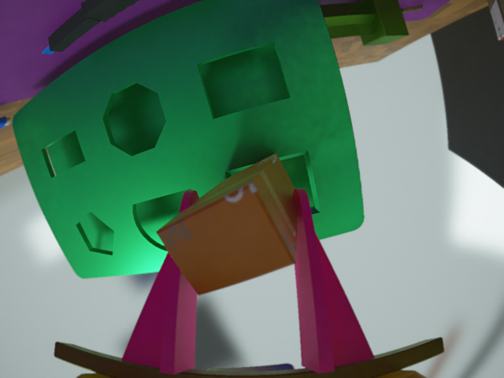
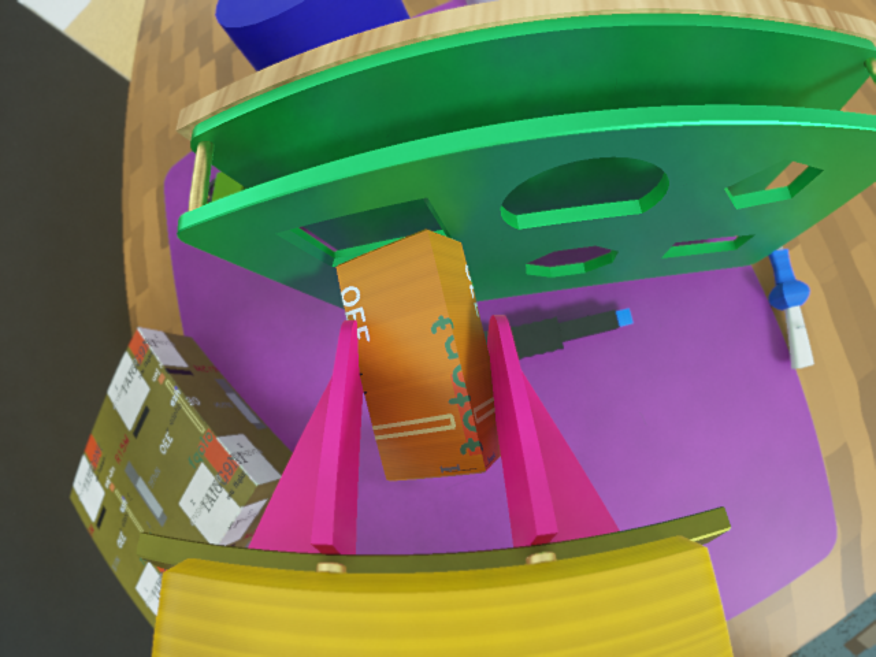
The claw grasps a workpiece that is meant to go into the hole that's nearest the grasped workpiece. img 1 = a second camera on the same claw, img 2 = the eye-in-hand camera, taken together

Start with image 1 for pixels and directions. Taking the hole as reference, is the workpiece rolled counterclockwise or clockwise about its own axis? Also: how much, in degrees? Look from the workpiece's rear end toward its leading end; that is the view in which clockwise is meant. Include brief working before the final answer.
Across its leading end, its midline runs from (249, 168) to (269, 205)
Matched to the hole, that would run from (253, 166) to (264, 206)
So it's rolled about 14° counterclockwise
So: Counterclockwise, 14°

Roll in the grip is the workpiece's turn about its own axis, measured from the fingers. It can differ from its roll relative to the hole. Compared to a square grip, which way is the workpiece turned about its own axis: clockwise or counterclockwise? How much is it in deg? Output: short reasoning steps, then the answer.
Across its leading end, its midline runs from (249, 168) to (269, 205)
Square in the fingers, that would run from (259, 165) to (259, 207)
So it's rolled about 28° counterclockwise
So: Counterclockwise, 28°

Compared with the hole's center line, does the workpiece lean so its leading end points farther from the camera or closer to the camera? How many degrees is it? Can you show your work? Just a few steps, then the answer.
Leading end at (259, 187)
50 mm back along its center line: (231, 231)
If it were straight, that would be at (257, 246)
The difference has a component of 14.7 px closer to the camera
At about 3.08 px/mm, that's 14.7 / 3.08 = 4.8 mm
Its rear end leans asin(4.8 / 50) = 6° that way, so its leading end points farther from the camera
So: Farther, 6°

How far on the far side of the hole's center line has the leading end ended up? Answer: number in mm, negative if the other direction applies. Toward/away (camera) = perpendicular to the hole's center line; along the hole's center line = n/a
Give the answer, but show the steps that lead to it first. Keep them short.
Image 1: leading end at (259, 187), hole at (274, 192)
Image 2: leading end at (399, 251), hole at (370, 237)
Let g be the gap along the axis, d the offset away from image 1's camera, and s the offset to the right in image 1
s ≈ -7.0 mm
In image 1 it looks -3.6 mm out along the axis: 0.35 g + 0.93 d + 0.08 s = -3.6
In image 2 it looks 4.4 mm out along the axis: 0.93 g - 0.37 d + 0.06 s = 4.4
Solving: g = 3.4 mm, d = -4.5 mm
So: -4.5

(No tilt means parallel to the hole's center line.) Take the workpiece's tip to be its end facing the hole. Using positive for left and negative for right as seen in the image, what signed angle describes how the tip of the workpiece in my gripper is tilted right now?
-8°

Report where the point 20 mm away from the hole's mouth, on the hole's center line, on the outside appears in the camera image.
(276, 210)

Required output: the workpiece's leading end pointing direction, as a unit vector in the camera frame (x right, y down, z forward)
[0.18, -0.25, 0.95]

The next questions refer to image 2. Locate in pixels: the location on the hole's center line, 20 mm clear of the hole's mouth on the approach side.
(375, 309)

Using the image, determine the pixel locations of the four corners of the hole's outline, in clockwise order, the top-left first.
(285, 234), (421, 202), (447, 242), (334, 264)

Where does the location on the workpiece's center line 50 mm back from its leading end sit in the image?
(441, 428)

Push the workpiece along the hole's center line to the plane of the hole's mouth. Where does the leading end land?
(398, 240)

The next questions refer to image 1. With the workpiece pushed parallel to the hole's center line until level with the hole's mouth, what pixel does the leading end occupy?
(259, 184)

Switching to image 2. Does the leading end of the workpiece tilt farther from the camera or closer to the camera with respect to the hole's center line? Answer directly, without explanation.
Closer

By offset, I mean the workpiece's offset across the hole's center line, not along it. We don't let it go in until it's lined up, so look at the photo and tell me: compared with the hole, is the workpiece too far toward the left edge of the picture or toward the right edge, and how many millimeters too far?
Toward the right edge, 7.6 mm

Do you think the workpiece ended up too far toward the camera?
No

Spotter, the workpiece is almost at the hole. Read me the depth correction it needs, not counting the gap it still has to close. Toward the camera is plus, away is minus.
+3.6 mm
